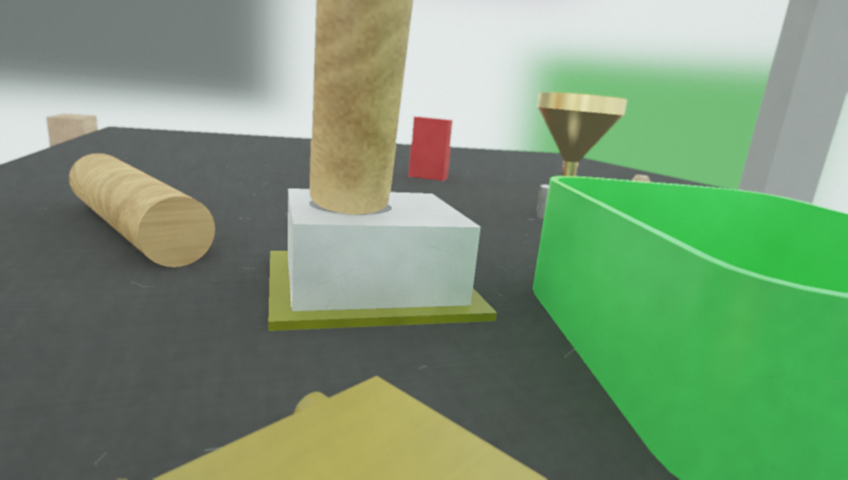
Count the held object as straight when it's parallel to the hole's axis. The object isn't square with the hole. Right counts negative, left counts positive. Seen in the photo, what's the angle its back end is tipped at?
-2°
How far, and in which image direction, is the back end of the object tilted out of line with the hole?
2° to the right
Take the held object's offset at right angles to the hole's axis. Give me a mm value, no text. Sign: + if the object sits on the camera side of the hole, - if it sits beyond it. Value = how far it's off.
5.7
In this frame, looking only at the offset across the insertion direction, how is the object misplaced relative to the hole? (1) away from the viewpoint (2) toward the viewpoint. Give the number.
2
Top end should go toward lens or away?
away
